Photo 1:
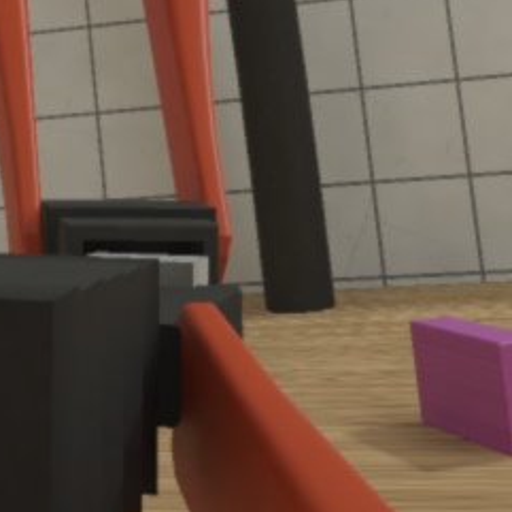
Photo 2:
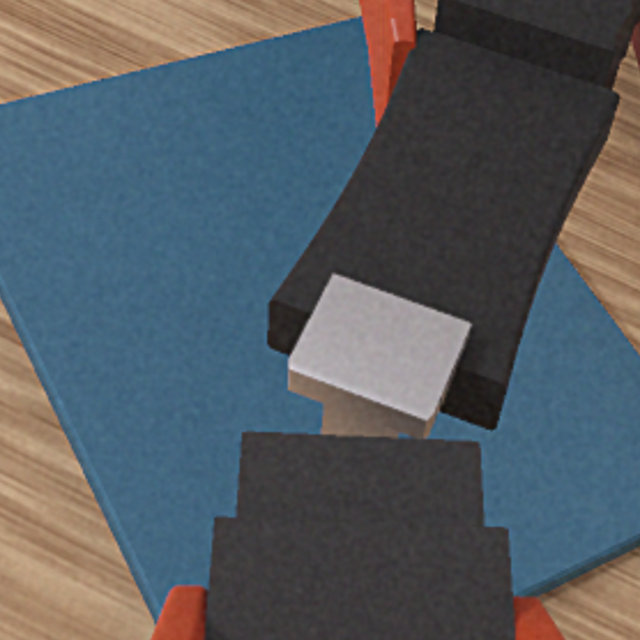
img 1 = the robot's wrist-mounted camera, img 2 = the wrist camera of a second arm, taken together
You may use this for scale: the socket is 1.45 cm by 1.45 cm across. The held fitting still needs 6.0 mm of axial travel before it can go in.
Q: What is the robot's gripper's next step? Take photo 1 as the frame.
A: Swing the held fitting's rear end 21° to the right, pivoting on its tip. Then guide it straight in.
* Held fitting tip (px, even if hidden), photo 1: (152, 312)
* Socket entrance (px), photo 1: (143, 303)
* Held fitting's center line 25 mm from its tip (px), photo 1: (102, 338)
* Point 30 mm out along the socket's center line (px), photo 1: (195, 345)
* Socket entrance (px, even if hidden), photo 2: (353, 493)
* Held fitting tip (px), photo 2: (352, 432)
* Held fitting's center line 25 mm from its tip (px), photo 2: (449, 223)
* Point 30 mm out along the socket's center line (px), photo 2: (356, 215)
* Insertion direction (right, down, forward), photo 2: [0.01, 0.76, -0.65]
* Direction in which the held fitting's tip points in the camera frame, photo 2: [-0.35, 0.71, -0.61]
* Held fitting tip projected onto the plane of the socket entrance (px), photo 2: (351, 494)
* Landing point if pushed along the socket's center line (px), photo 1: (144, 305)
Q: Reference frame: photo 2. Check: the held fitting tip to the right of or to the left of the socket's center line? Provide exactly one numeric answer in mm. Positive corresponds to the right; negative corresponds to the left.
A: -0.1
